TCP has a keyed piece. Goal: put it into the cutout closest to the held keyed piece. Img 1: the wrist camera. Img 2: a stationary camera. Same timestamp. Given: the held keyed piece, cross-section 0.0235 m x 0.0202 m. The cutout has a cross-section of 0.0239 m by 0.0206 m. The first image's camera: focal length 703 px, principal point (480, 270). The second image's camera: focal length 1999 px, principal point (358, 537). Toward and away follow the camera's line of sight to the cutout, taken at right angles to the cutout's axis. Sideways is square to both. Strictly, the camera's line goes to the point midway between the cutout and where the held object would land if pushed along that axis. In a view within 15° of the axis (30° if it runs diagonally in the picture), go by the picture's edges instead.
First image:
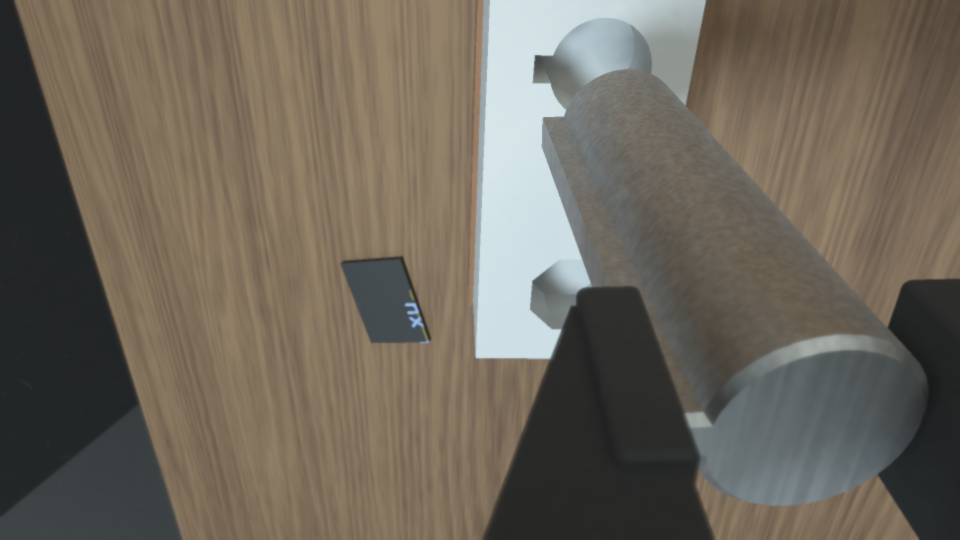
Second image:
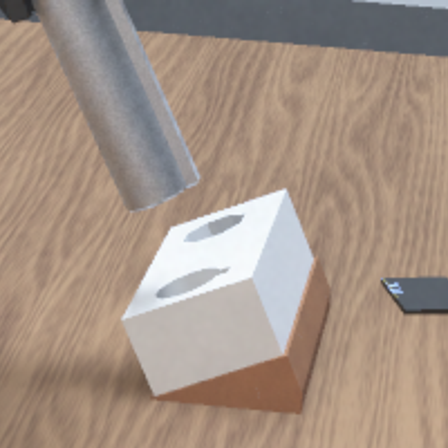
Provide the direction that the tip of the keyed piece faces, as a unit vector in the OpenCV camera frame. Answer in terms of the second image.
[0.37, 0.85, 0.37]
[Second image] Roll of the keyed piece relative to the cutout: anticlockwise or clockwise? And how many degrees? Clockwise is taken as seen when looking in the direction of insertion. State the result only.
Anticlockwise, 3 degrees
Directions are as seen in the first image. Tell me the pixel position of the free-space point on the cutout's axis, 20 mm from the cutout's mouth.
(621, 103)
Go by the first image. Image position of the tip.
(619, 126)
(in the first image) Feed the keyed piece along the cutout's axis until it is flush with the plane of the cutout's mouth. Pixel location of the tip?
(592, 80)
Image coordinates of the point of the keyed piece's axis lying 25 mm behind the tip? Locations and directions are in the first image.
(660, 192)
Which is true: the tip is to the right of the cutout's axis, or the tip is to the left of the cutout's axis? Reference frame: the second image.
Right
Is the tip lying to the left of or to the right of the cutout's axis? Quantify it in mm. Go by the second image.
Right, 2 mm
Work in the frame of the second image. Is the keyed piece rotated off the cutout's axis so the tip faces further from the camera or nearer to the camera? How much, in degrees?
Nearer, 1 degree
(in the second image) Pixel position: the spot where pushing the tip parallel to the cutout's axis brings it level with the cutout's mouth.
(193, 279)
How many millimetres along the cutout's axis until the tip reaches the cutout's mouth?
26 mm
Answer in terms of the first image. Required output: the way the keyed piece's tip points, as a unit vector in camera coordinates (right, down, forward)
[-0.07, -0.54, 0.84]
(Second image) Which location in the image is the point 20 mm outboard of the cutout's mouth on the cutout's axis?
(162, 221)
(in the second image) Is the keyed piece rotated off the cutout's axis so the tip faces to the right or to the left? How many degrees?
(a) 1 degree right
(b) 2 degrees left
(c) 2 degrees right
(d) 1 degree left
c
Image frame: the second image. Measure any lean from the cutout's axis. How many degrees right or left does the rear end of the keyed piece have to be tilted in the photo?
2° right.
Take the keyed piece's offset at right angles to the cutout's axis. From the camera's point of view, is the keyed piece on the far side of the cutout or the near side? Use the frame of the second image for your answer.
The far side
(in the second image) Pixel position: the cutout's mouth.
(187, 283)
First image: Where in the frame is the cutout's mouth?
(600, 71)
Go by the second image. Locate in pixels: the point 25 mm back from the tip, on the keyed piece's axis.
(123, 119)
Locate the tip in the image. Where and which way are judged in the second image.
(159, 198)
